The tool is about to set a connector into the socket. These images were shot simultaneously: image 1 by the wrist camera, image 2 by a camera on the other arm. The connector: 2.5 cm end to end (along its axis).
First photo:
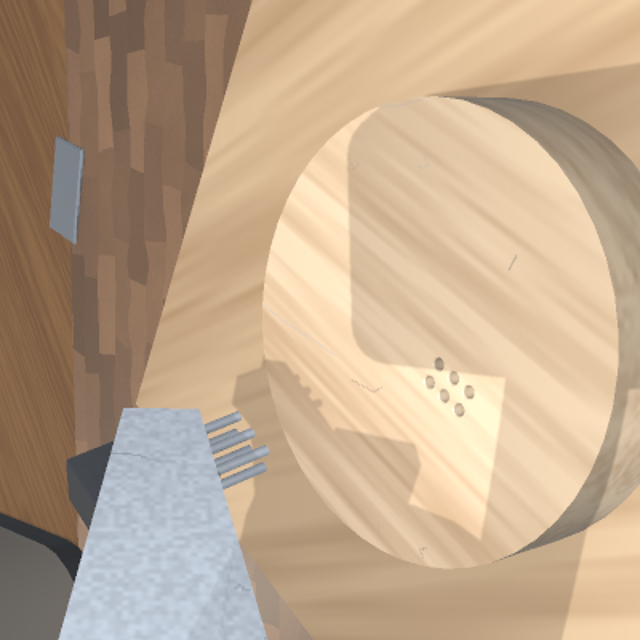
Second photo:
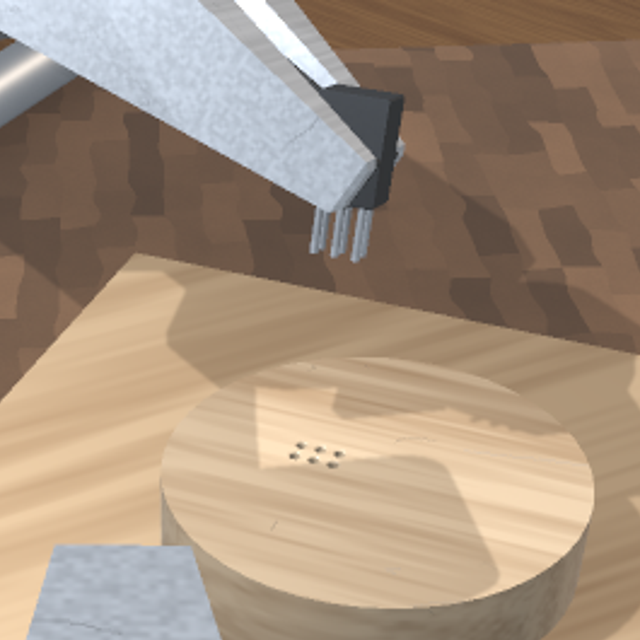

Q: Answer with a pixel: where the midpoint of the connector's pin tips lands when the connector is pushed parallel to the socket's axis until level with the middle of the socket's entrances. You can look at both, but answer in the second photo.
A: (324, 444)
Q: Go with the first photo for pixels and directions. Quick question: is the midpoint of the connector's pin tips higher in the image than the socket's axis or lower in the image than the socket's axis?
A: lower
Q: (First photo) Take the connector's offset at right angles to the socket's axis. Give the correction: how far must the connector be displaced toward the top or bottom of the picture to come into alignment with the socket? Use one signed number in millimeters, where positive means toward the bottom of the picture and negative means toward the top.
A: -2 mm
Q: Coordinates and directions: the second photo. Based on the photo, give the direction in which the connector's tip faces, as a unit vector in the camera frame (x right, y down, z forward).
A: [-0.09, 0.87, 0.48]
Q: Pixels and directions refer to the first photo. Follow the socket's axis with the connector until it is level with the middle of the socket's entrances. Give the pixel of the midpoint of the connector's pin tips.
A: (439, 403)
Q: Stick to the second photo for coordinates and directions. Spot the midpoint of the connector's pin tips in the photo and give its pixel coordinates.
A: (337, 254)
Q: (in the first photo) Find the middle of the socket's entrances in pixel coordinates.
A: (448, 387)
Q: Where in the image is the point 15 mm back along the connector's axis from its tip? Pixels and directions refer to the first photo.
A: (155, 481)
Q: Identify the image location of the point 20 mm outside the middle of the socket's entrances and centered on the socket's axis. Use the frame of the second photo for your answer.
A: (324, 355)
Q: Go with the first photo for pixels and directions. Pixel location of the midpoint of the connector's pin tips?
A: (251, 441)
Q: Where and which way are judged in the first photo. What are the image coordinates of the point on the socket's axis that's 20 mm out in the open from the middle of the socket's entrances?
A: (351, 405)
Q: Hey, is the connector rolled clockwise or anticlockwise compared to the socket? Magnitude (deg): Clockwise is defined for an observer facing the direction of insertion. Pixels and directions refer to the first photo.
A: clockwise, 1°
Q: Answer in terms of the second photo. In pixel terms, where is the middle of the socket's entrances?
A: (317, 454)
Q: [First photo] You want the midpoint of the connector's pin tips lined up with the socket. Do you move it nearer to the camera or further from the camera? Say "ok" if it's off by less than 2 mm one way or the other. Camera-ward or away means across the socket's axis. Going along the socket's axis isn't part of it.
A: nearer
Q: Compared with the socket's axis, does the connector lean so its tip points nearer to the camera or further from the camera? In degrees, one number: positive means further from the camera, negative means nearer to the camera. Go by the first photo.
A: -11
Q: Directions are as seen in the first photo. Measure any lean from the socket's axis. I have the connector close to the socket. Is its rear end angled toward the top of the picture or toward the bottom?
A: Bottom
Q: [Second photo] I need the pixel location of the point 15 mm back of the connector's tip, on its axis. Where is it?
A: (352, 159)
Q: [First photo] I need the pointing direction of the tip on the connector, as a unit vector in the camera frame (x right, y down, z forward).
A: [0.87, -0.35, 0.33]
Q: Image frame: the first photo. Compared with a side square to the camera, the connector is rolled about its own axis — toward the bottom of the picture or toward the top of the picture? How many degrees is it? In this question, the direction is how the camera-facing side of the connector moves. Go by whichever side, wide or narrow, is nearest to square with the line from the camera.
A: up, 35°
